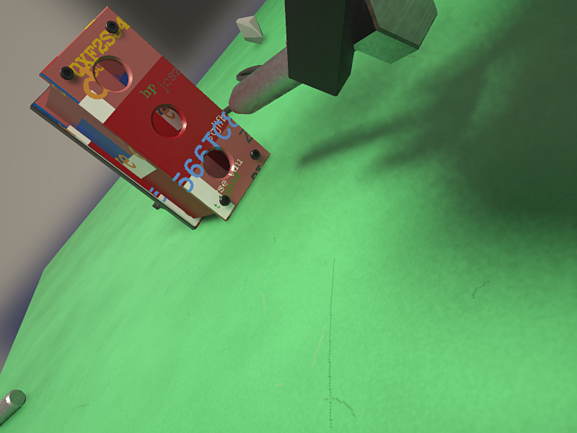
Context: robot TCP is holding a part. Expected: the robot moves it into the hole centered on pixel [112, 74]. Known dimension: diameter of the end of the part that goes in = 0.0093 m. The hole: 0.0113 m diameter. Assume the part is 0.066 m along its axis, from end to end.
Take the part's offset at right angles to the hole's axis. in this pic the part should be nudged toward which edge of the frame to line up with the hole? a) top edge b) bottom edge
a
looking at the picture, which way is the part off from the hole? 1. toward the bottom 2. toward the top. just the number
1
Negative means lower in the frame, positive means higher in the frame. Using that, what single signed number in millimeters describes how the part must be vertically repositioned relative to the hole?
+16.8 mm
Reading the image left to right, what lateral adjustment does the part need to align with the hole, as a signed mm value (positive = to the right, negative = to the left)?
-28.7 mm
